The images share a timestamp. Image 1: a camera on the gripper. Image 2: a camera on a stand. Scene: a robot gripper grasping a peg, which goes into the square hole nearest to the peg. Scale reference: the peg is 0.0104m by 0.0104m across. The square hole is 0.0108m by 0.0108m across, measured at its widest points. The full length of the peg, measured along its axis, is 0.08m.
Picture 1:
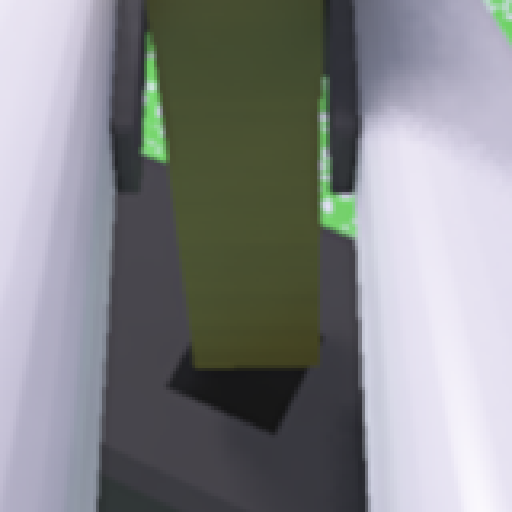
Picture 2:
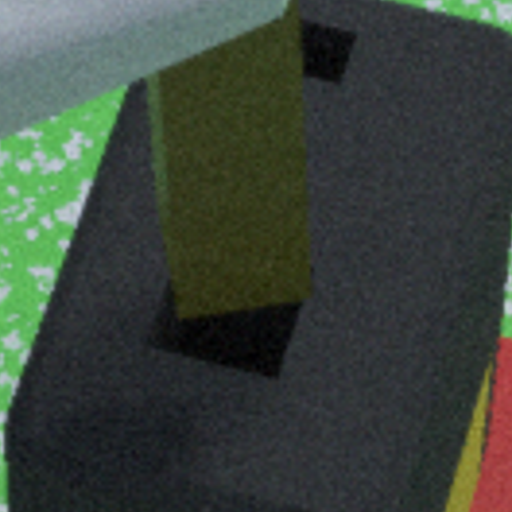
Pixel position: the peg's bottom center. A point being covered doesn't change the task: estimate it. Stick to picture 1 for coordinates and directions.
(256, 310)

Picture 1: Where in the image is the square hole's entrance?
(246, 361)

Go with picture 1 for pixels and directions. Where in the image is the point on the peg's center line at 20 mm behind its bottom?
(249, 189)

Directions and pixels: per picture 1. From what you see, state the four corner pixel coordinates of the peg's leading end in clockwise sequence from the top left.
(196, 257), (316, 255), (319, 366), (194, 367)

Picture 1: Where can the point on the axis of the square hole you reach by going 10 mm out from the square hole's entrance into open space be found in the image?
(245, 305)

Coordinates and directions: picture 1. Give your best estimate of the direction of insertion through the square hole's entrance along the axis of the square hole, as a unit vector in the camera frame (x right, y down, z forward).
[0.02, 0.63, 0.78]

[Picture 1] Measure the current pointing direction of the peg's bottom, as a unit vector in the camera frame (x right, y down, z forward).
[0.05, 0.59, 0.80]

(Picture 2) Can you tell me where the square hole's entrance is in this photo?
(229, 306)

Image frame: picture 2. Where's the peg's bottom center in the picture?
(234, 253)

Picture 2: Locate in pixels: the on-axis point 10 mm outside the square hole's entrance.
(231, 237)

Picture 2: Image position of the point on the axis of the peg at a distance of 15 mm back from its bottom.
(226, 141)

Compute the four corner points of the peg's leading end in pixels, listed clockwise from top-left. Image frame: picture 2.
(157, 209), (288, 188), (312, 298), (178, 319)

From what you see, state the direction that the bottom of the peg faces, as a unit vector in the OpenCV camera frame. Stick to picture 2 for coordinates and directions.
[0.03, 0.62, 0.78]

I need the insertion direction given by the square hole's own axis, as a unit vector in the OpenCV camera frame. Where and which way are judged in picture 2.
[-0.02, 0.61, 0.79]

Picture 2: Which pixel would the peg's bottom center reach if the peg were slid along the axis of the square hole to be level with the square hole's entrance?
(232, 316)

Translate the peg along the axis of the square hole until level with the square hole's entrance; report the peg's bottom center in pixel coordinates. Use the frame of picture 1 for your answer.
(256, 361)

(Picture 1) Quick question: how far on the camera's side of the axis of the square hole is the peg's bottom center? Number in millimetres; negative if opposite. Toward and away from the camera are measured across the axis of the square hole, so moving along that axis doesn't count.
0

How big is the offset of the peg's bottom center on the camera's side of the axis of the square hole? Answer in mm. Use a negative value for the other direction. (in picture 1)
0

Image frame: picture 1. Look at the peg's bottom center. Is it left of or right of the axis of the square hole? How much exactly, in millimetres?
1 mm right

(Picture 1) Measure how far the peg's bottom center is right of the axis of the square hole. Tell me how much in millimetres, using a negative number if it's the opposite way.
1

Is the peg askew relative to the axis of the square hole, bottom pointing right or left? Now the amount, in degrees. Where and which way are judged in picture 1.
1° right

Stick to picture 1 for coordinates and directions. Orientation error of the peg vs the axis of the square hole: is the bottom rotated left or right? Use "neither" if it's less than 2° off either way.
neither

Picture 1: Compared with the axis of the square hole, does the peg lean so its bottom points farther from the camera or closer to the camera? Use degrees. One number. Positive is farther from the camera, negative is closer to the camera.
3

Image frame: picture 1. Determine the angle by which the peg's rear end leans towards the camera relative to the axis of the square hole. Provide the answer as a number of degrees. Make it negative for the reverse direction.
3

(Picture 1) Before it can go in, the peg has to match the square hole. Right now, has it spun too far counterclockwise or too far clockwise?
counterclockwise
